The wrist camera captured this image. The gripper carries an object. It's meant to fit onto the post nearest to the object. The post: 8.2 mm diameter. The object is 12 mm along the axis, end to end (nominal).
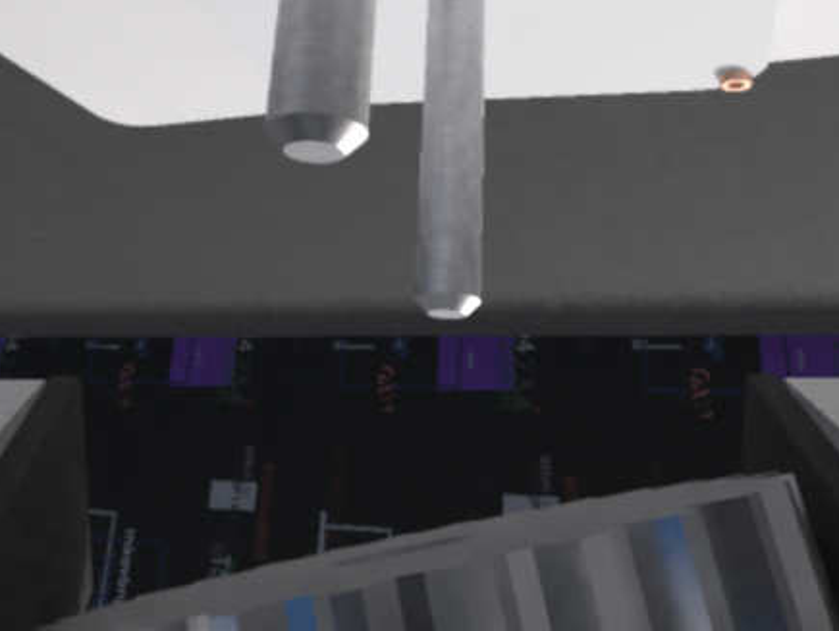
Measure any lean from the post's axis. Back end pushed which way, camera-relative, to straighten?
Toward the camera.
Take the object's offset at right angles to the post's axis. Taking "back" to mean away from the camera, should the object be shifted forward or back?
back
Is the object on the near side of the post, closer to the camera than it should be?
Yes
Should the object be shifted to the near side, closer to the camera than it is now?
No
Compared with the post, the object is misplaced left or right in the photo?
Right
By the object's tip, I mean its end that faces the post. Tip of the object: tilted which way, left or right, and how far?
15° to the left
